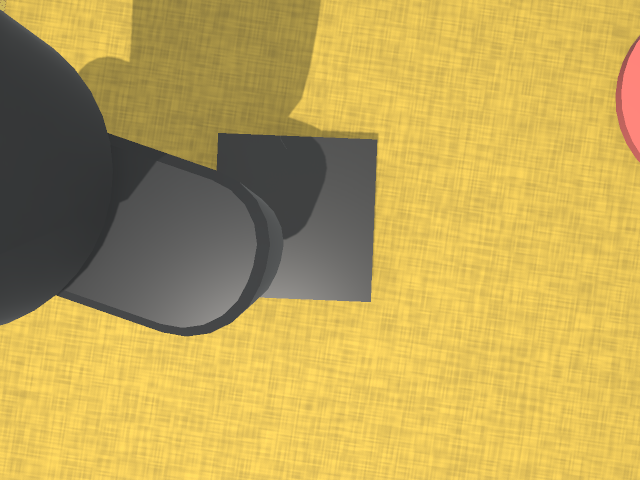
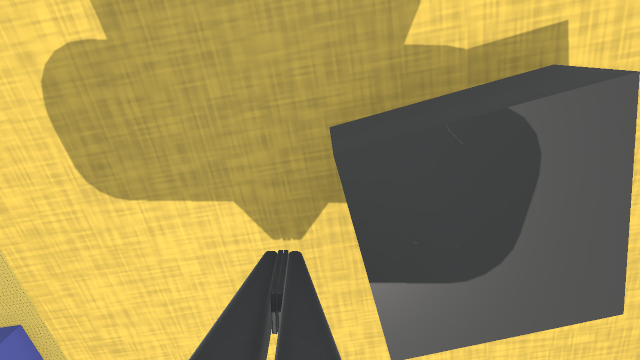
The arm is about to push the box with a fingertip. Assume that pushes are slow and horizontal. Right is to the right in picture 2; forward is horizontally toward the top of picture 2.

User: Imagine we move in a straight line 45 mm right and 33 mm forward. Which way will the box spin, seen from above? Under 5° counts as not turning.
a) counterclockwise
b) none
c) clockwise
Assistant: c
